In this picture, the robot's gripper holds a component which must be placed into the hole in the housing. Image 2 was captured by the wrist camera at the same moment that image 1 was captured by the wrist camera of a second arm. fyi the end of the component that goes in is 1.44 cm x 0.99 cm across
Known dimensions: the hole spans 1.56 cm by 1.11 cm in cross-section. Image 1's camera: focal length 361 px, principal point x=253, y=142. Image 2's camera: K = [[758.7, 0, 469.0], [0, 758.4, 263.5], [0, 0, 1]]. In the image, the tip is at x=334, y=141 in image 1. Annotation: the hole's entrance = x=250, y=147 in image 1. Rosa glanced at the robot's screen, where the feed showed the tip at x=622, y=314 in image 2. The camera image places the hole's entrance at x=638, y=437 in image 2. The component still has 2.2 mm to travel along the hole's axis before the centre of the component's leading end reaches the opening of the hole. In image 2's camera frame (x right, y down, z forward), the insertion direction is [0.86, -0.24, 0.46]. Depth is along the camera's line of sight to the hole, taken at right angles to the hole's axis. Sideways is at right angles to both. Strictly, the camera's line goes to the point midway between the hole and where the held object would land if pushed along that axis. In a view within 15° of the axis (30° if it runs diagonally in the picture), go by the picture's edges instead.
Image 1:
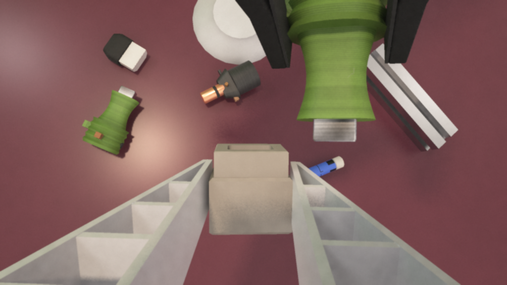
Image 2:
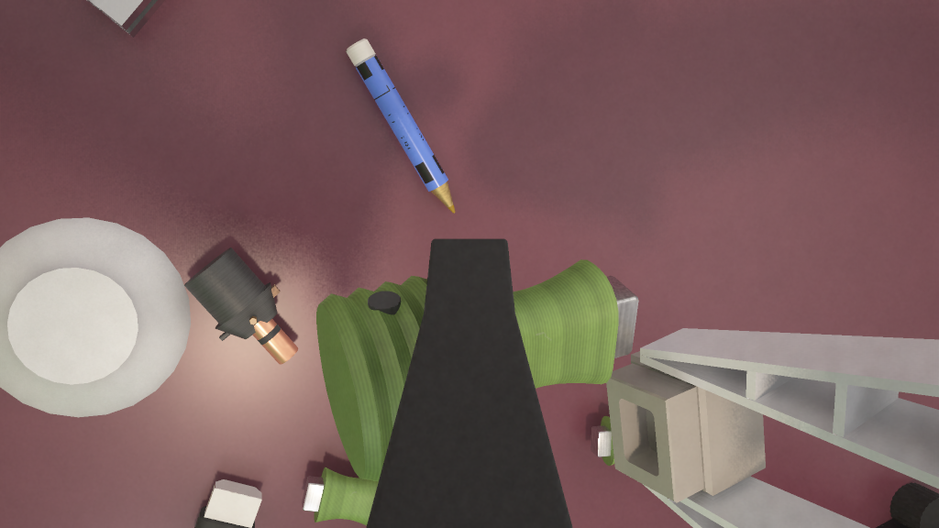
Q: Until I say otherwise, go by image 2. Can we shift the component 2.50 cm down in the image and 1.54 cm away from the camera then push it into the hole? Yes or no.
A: No. Swing the component's back end 4° down in the image and 6° toward the camera, pivoting on its tip. Turn it 18° counterclockwise, as seen from its back end. Then make that move, and guide it straight in.
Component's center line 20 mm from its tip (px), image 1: x=335, y=84
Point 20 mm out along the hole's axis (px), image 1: x=250, y=89
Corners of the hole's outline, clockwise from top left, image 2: x=618, y=397, x=653, y=412, x=659, y=478, x=624, y=459
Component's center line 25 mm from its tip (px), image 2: x=514, y=343
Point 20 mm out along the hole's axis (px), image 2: x=566, y=470
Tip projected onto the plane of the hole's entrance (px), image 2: x=630, y=311
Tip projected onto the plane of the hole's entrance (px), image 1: x=334, y=147
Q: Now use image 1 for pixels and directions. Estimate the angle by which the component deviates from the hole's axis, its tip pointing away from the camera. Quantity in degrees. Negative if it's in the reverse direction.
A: -8
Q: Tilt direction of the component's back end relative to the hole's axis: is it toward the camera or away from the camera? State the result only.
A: Away
